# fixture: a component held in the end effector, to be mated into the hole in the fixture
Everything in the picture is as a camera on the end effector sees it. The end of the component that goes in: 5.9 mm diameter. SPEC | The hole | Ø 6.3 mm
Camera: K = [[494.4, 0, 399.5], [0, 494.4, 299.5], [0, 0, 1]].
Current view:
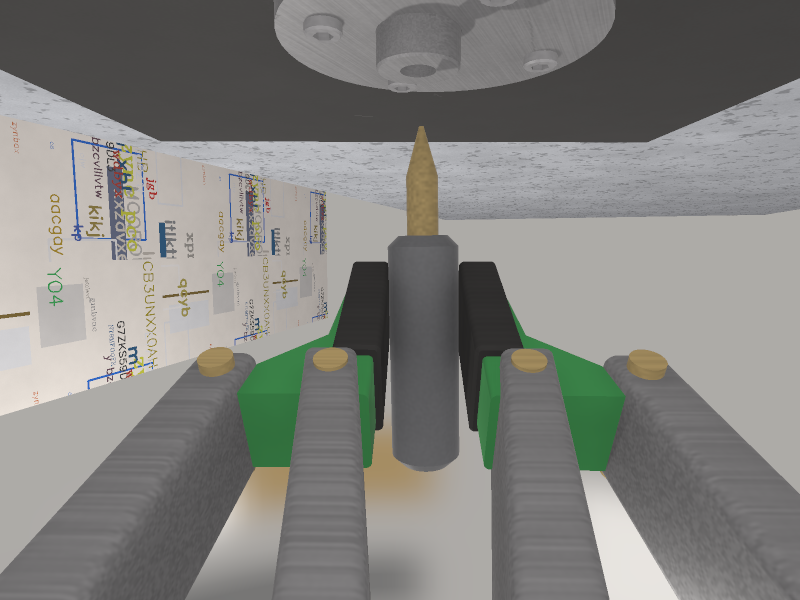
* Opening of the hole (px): (418, 71)
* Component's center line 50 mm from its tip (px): (424, 390)
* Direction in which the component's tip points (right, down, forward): [-0.02, -0.99, -0.13]
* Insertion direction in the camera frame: [0.00, -0.99, -0.11]
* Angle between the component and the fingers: 68 degrees
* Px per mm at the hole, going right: 5.8
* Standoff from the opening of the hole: 8.4 mm
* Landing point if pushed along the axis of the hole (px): (421, 78)
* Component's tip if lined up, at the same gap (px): (417, 121)
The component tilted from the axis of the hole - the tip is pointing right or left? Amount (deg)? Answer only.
Left, 1 degree
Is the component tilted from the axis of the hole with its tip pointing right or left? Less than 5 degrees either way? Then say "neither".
neither
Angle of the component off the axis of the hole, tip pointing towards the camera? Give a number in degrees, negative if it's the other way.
1
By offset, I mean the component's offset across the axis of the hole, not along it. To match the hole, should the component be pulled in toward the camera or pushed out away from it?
Pulled in
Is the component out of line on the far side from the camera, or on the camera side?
On the far side from the camera, 3.9 mm.
